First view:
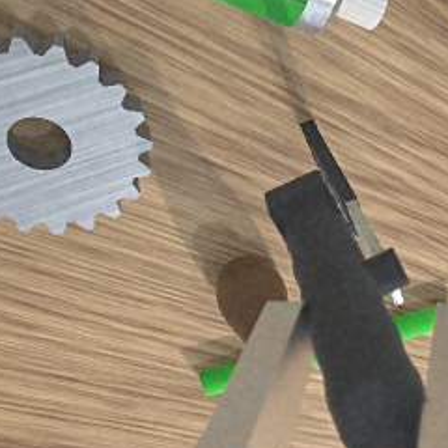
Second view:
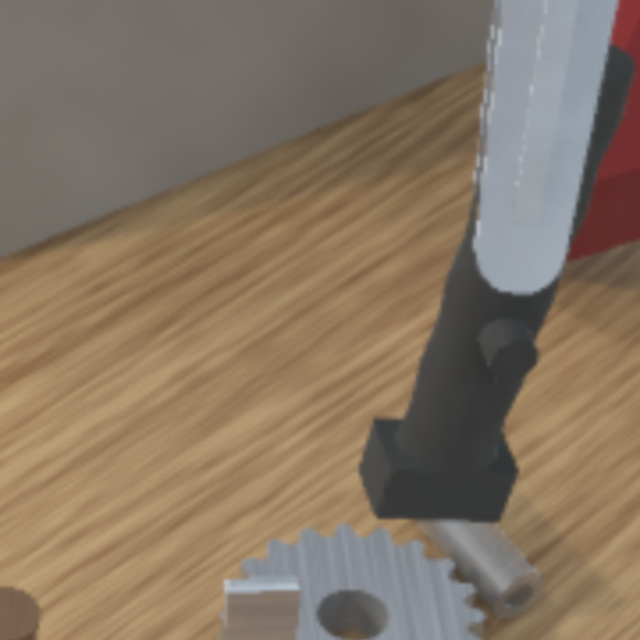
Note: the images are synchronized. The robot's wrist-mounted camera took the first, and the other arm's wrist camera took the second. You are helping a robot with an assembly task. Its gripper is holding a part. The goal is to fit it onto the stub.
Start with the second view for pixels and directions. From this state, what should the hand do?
Swing the part's tail end 8.6° left and 4.0° to the near side, pivoting on its leading end. Roll it 4.4° clockwise, as seen from its tail end. Move the part 21.3 mm left and 15.3 mm to the near side. Then push it straight on.
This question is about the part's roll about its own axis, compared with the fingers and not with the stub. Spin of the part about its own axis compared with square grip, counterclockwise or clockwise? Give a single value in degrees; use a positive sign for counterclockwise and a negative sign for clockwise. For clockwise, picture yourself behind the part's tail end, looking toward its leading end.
20.4
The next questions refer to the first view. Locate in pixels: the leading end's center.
[314, 224]
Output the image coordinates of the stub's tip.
[395, 287]
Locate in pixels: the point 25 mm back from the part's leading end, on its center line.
[334, 280]
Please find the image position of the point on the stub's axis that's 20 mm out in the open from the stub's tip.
[425, 341]
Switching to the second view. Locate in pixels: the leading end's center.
[428, 496]
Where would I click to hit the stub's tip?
[263, 581]
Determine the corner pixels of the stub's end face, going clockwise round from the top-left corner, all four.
[229, 579], [295, 576], [296, 582], [230, 586]
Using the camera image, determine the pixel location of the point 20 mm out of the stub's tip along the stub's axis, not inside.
[271, 469]
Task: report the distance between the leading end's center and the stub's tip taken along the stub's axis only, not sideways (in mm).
4.9
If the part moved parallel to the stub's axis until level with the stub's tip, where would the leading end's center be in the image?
[424, 522]
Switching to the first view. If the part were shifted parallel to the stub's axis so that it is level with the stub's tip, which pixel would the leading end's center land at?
[309, 212]
